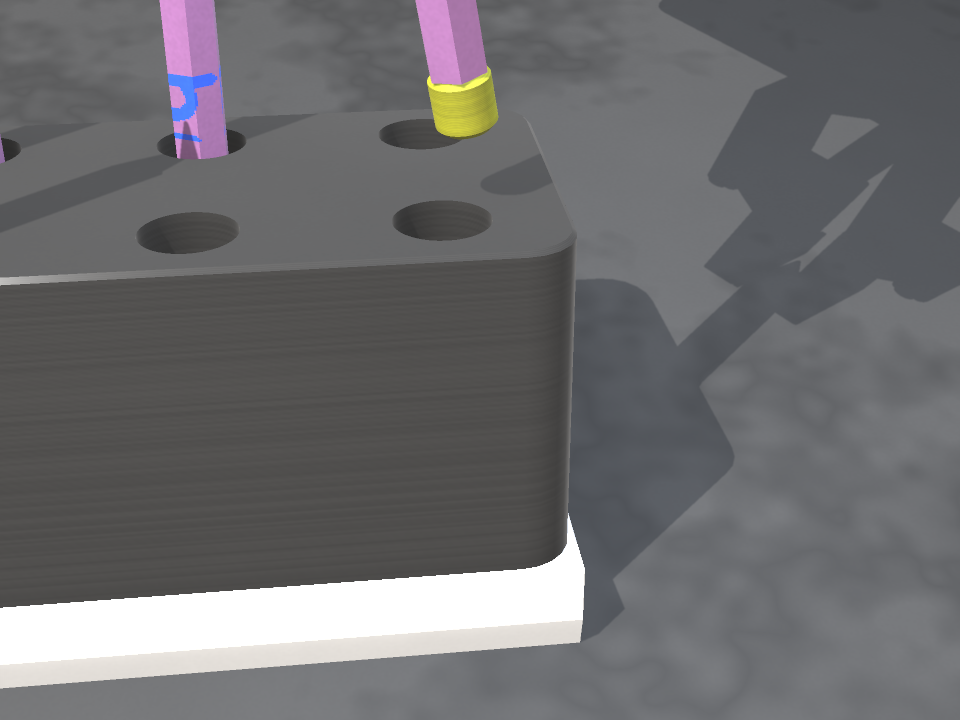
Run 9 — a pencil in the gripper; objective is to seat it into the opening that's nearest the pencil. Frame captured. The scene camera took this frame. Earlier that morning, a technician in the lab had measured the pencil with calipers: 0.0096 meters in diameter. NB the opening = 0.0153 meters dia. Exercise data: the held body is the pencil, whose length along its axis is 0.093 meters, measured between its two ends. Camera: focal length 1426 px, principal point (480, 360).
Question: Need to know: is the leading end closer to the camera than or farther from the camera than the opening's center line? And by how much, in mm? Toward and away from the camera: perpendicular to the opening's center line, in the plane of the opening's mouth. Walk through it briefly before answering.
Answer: Leading end at (467, 126), opening at (442, 219)
Gap along the axis ≈ 12.2 mm
Pushed straight in, it lands at (468, 201)
Its miss has a component of 18.0 px farther from the camera
Scale that way ≈ 2.57 px/mm
Offset = 18.0 / 2.57 = 7.0 mm
Answer: 7.0 mm farther
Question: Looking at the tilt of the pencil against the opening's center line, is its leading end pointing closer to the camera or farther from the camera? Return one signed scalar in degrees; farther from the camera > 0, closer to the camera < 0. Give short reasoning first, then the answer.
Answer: Leading end at (467, 126)
10 mm back along its center line: (457, 66)
If it were straight, that would be at (467, 62)
The difference has a component of 2.8 px closer to the camera
At about 2.06 px/mm, that's 2.8 / 2.06 = 1.4 mm
Its rear end leans asin(1.4 / 10) = 8° that way, so its leading end points farther from the camera
Answer: 8
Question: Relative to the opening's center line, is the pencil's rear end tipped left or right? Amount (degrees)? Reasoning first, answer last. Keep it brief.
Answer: Leading end at (467, 126)
10 mm back along its center line: (457, 66)
If it were straight, that would be at (467, 62)
The difference has a component of 10.4 px left
At about 6.78 px/mm, that's 10.4 / 6.78 = 1.5 mm
Its rear end leans asin(1.5 / 10) = 9° that way, so its leading end points right
Answer: 9° left
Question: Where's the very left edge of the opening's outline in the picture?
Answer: (391, 220)
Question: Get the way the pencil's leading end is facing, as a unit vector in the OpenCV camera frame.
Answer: [0.15, 0.79, 0.60]
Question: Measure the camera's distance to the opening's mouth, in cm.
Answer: 21.6 cm
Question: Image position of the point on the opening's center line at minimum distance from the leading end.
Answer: (441, 143)
